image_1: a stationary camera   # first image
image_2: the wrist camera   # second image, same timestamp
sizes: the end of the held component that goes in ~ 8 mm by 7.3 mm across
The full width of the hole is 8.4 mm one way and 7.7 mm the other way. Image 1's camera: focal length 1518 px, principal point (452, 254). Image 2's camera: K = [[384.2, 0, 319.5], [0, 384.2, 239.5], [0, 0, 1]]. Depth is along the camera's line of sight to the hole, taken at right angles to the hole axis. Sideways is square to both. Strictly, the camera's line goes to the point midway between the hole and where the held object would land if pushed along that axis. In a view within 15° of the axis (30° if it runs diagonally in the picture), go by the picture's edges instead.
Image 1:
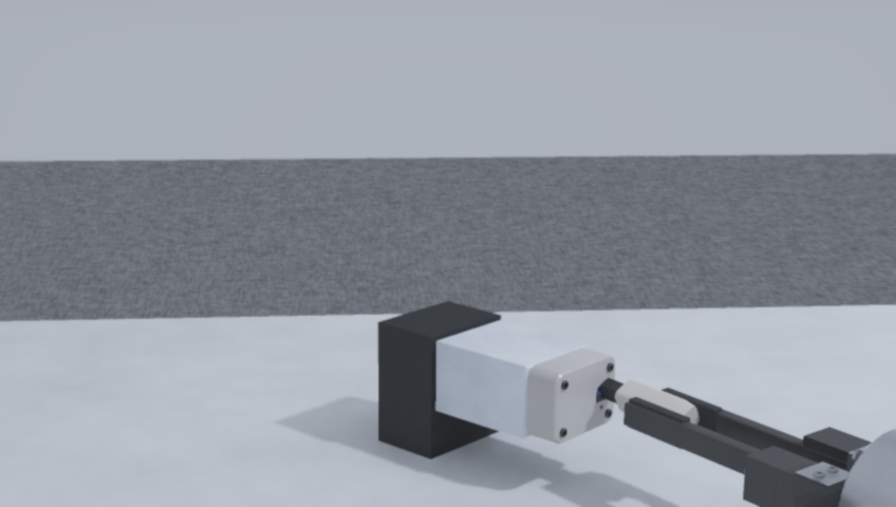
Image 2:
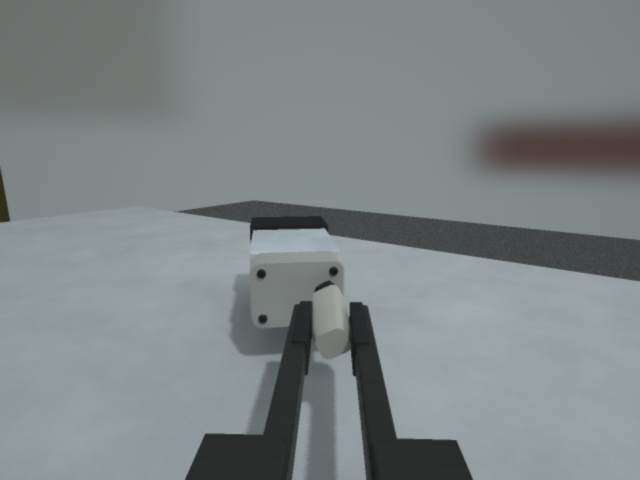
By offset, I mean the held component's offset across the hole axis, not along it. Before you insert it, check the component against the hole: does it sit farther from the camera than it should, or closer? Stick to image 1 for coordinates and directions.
Farther

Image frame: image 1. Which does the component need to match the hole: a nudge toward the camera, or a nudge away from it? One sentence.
It needs a nudge toward the camera.

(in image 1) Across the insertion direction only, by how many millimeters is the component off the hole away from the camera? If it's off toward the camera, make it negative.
+0.9 mm

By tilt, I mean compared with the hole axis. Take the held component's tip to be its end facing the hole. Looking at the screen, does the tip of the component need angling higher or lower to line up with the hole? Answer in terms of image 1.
Lower

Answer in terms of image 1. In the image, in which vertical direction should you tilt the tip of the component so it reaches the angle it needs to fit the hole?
Down

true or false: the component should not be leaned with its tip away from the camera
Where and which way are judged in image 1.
true

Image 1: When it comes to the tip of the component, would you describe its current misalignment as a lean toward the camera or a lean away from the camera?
Away

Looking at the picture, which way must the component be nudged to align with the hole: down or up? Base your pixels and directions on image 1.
Down

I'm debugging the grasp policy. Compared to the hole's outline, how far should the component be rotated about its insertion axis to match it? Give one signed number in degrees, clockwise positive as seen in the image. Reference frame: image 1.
26°
